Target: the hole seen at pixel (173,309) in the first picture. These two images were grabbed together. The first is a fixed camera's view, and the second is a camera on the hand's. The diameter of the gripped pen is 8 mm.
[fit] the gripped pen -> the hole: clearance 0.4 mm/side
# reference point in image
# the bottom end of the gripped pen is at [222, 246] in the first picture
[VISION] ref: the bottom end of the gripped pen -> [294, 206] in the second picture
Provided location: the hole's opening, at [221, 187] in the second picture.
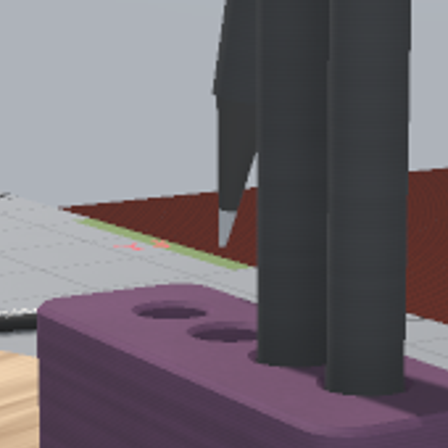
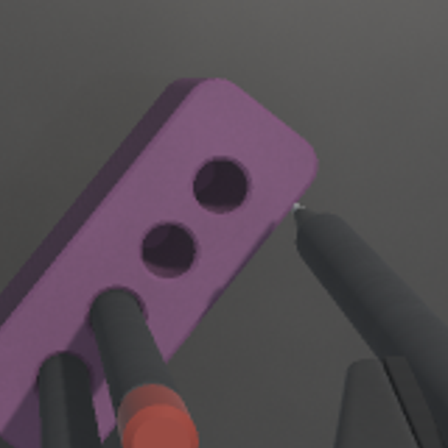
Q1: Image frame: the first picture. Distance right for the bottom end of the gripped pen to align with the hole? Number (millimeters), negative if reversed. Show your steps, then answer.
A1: Leading end at [222, 246], hole at [173, 309]
Gap along the axis ≈ 6.1 mm
Pushed straight in, it lands at [222, 293]
Its miss has a component of 49.6 px right
Scale that way ≈ 8.13 px/mm
Offset = 49.6 / 8.13 = 6.1 mm
Answer: -6.1
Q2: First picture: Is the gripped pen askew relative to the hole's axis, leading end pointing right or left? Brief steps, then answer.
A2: Leading end at [222, 246]
20 mm back along its center line: [245, 88]
If it were straight, that would be at [221, 85]
The difference has a component of 23.9 px right
At about 8.18 px/mm, that's 23.9 / 8.18 = 2.9 mm
Its back end leans asin(2.9 / 20) = 8° that way, so its leading end points left
Answer: left
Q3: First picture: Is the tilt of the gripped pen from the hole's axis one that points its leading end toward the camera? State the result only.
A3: no
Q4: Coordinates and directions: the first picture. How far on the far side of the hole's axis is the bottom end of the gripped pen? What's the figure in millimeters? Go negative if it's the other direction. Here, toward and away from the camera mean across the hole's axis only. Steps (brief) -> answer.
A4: Leading end at [222, 246], hole at [173, 309]
Gap along the axis ≈ 6.1 mm
Pushed straight in, it lands at [222, 293]
Its miss has a component of 15.6 px away from the camera
Scale that way ≈ 1.75 px/mm
Offset = 15.6 / 1.75 = 8.9 mm
Answer: 8.9
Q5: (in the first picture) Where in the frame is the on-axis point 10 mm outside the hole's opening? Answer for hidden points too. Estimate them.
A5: [172, 228]
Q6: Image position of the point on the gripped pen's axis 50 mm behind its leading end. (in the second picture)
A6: [390, 317]
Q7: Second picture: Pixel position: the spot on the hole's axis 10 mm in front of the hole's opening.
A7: [231, 193]
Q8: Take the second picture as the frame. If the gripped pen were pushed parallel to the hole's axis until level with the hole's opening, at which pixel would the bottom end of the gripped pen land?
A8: [286, 202]
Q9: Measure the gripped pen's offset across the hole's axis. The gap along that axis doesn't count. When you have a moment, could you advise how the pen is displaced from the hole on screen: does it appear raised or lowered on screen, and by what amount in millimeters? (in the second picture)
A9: Lowered, 2.4 mm
